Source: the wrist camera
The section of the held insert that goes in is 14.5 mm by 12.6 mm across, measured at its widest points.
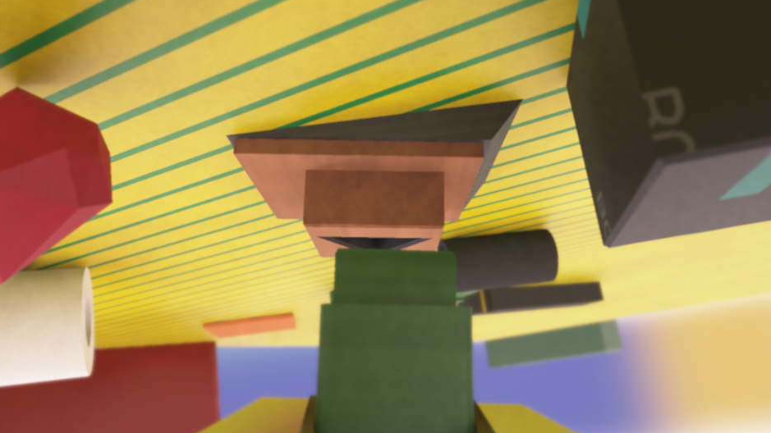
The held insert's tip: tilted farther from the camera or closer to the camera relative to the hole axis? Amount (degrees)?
0°
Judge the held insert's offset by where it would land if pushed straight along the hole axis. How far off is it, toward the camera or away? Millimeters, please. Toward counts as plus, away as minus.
+31 mm
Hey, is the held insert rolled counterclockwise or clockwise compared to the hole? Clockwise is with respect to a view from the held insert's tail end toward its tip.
Clockwise
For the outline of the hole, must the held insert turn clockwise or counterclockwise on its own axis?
Counterclockwise
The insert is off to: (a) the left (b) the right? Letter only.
b
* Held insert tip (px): (393, 255)
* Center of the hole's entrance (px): (375, 244)
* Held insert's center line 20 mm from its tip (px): (390, 422)
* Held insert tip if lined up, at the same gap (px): (374, 291)
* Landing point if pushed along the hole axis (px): (394, 193)
